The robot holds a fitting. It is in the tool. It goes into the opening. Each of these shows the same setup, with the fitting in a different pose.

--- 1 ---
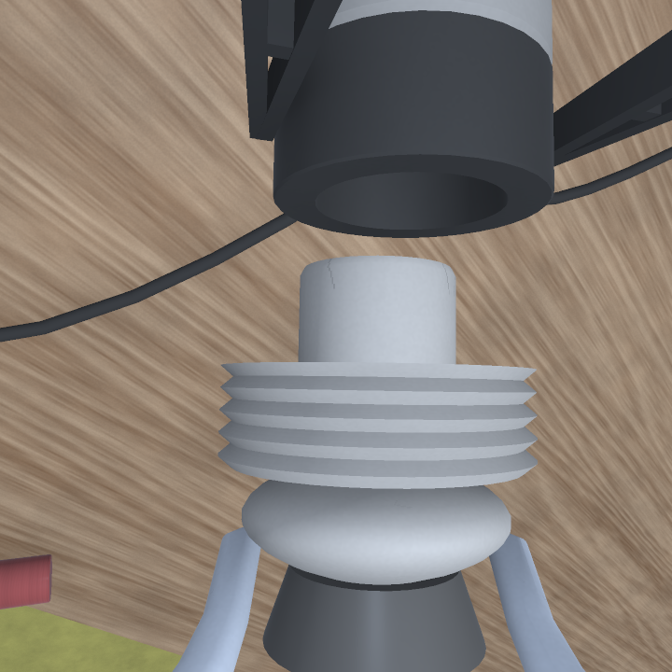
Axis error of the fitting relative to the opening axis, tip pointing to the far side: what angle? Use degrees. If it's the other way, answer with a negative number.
0
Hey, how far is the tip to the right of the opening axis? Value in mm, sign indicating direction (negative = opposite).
-5.7
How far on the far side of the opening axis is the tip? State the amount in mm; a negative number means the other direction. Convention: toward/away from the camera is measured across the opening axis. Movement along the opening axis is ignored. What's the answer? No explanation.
14.5

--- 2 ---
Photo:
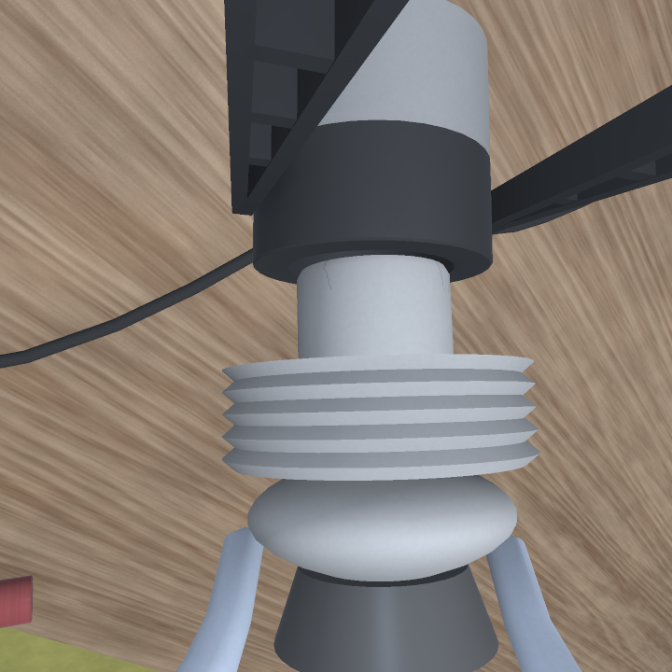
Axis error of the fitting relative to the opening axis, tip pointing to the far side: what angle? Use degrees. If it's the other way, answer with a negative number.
1
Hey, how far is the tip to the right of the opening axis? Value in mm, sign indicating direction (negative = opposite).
0.2
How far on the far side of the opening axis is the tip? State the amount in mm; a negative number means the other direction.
0.2

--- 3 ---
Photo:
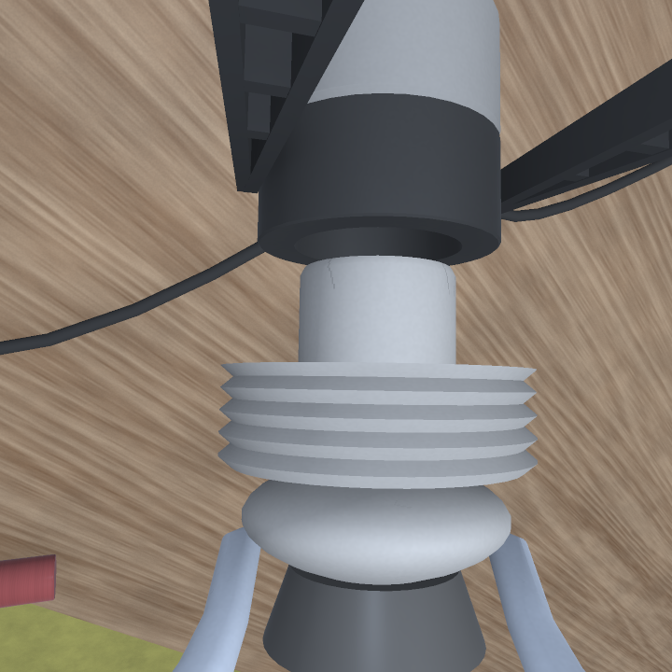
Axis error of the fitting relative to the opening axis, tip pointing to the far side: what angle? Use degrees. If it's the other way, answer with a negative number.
0
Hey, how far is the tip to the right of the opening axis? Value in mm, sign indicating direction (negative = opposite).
0.0
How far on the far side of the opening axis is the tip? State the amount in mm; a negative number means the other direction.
0.0

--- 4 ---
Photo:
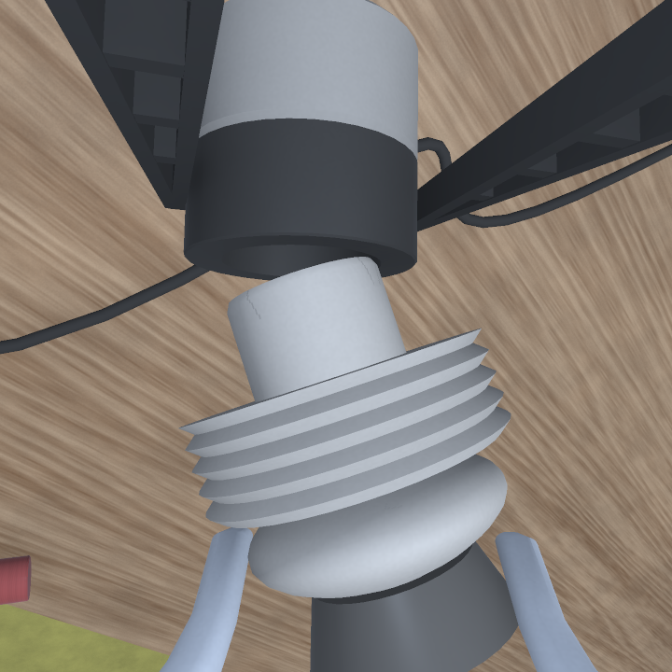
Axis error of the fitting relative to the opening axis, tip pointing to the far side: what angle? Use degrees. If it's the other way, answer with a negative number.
0
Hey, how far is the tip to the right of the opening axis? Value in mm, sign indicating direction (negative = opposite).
-0.1
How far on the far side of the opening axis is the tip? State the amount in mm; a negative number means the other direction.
-6.5
